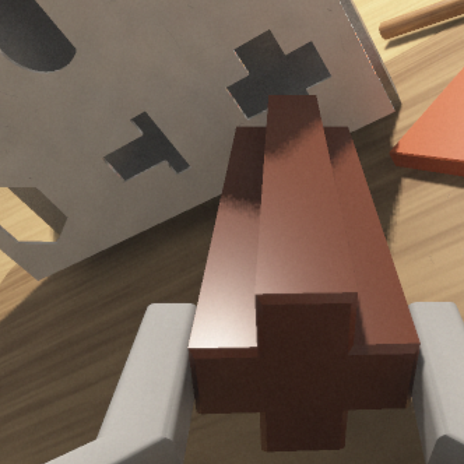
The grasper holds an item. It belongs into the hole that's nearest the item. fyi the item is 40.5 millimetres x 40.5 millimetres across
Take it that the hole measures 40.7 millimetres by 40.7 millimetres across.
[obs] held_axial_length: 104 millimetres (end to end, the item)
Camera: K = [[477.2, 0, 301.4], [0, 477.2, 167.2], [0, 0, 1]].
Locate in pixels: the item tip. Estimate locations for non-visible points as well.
(292, 146)

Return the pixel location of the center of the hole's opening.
(277, 82)

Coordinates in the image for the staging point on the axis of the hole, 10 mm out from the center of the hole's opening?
(276, 92)

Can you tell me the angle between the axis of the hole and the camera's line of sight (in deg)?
23.1°

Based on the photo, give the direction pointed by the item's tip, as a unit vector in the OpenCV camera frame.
[-0.04, -0.45, 0.89]

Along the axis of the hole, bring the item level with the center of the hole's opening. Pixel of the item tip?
(294, 112)

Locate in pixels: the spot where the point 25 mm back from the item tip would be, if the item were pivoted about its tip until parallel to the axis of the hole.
(289, 184)

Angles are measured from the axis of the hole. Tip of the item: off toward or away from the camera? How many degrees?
Away, 6.3°

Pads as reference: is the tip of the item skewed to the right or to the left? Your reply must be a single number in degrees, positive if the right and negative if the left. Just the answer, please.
-1.2

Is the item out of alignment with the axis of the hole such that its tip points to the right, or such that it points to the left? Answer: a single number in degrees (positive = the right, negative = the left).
-2.5

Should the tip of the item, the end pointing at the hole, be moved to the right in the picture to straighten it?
Yes

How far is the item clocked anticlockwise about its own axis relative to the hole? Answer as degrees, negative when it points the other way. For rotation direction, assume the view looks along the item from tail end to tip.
-30.3

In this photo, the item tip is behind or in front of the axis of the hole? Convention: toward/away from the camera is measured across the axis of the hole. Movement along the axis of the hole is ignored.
Behind

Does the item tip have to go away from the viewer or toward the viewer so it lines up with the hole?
Toward

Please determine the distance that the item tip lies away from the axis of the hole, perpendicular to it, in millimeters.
14.8 mm
